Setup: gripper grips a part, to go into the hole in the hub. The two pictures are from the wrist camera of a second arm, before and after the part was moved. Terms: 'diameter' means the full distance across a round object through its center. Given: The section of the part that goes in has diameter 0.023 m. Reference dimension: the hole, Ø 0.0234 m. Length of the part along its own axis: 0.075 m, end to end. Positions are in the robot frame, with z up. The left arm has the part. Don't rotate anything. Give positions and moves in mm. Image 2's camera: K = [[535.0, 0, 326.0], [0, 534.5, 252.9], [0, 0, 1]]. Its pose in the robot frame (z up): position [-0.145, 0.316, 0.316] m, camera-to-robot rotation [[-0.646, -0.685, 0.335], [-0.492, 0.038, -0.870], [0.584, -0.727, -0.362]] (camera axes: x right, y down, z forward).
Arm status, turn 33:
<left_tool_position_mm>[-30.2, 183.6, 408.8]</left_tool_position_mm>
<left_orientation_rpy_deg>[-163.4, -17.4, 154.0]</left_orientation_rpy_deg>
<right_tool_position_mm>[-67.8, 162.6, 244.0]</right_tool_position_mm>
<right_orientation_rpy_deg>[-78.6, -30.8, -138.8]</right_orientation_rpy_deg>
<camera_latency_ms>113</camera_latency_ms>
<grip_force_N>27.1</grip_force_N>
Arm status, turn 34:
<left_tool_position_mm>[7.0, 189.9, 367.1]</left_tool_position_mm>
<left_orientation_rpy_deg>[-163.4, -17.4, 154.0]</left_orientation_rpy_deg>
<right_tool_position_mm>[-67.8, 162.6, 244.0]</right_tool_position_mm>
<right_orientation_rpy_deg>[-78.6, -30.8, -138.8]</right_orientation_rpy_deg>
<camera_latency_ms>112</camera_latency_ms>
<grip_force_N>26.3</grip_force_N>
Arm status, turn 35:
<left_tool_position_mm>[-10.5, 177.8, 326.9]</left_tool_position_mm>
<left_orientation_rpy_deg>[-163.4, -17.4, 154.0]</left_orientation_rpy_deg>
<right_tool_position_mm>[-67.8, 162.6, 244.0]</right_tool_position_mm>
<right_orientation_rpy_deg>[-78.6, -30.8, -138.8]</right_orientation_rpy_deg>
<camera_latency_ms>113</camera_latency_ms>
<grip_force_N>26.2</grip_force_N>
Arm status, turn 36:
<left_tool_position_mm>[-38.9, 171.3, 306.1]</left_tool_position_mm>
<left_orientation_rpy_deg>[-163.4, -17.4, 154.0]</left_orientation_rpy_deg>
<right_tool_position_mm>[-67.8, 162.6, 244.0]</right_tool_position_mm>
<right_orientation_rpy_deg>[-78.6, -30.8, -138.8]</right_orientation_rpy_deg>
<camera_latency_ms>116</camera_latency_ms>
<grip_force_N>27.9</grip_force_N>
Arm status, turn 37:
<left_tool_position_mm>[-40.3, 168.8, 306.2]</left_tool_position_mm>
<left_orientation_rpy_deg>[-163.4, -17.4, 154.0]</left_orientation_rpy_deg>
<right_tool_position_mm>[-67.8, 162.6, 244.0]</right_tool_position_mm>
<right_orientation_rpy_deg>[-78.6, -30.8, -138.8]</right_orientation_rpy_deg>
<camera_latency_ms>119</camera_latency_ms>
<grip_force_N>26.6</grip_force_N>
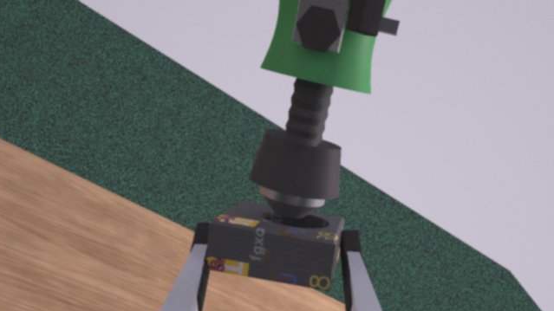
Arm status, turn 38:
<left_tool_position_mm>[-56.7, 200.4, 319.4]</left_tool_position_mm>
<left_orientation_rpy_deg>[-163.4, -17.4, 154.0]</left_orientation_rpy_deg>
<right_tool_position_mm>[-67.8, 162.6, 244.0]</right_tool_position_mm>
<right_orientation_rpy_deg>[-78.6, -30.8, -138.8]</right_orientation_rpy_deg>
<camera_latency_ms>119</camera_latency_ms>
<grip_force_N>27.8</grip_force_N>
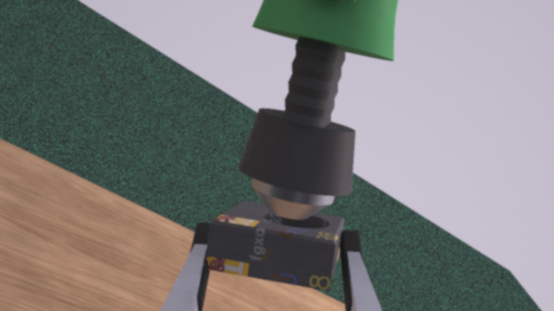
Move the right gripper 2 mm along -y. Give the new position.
[-67.8, 160.6, 244.0]
